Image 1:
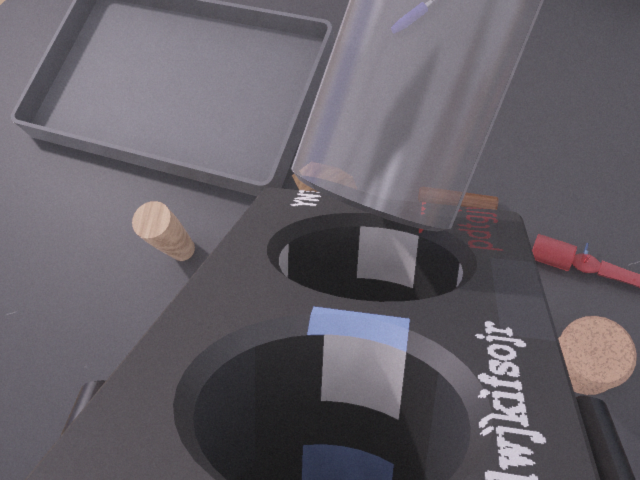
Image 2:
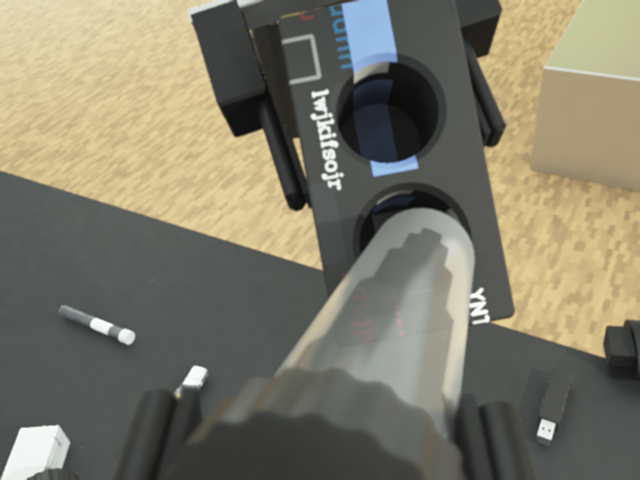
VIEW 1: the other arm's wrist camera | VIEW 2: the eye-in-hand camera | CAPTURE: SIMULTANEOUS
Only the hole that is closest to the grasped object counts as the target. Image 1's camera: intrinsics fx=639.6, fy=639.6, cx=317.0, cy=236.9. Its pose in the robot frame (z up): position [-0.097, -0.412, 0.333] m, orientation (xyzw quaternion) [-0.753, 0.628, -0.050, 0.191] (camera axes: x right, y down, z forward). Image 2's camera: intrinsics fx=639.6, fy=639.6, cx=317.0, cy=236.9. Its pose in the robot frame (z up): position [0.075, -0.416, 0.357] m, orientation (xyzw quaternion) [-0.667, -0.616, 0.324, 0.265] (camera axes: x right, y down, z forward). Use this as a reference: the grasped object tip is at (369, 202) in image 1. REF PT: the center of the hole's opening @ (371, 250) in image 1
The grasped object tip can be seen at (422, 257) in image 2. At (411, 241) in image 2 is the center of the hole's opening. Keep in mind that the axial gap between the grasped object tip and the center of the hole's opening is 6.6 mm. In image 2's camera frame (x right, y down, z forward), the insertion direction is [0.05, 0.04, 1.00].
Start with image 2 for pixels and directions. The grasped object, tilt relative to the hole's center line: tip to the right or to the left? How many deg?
12° right
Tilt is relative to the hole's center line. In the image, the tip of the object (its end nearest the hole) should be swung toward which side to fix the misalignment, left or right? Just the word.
left
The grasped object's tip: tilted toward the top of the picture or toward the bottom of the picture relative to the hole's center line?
Up
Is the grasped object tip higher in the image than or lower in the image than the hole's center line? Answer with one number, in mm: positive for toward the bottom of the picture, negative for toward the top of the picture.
5
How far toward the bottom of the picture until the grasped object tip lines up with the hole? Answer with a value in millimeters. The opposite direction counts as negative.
-5
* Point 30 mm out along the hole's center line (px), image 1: (385, 64)
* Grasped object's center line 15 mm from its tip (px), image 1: (401, 116)
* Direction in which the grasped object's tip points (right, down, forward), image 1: [-0.33, 0.92, 0.20]
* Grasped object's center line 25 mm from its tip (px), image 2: (411, 285)
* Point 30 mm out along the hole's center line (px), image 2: (423, 237)
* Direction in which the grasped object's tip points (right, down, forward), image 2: [0.26, -0.25, 0.93]
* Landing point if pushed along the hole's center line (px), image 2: (419, 257)
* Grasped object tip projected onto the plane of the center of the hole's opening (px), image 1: (366, 238)
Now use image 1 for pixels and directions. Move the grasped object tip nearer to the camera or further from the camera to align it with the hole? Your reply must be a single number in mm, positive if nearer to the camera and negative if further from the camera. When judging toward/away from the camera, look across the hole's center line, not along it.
5
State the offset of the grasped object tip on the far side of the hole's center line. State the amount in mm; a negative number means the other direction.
5
